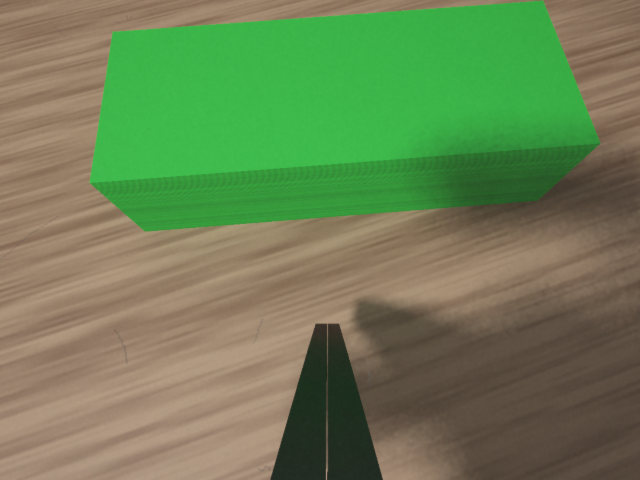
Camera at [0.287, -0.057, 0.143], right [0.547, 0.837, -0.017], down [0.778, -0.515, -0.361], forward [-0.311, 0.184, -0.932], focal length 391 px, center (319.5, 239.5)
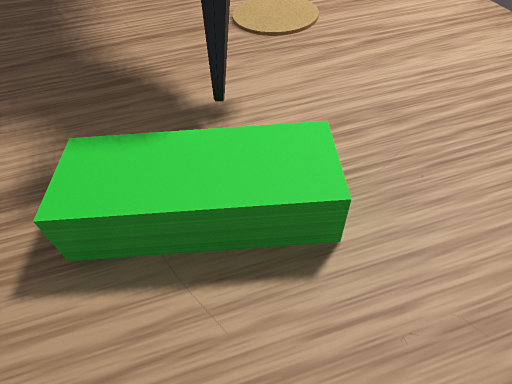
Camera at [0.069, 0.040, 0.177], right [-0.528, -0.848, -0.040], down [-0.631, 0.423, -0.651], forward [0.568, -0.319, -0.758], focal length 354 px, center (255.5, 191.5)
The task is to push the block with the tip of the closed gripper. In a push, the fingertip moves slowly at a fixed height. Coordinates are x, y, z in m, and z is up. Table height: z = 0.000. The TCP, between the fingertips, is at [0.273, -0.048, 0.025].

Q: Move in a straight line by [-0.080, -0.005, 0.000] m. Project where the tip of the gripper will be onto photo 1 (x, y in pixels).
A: [192, 150]

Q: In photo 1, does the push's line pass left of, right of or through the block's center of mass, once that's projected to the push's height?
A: Left of it

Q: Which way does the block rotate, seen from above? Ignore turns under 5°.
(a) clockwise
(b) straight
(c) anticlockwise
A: a
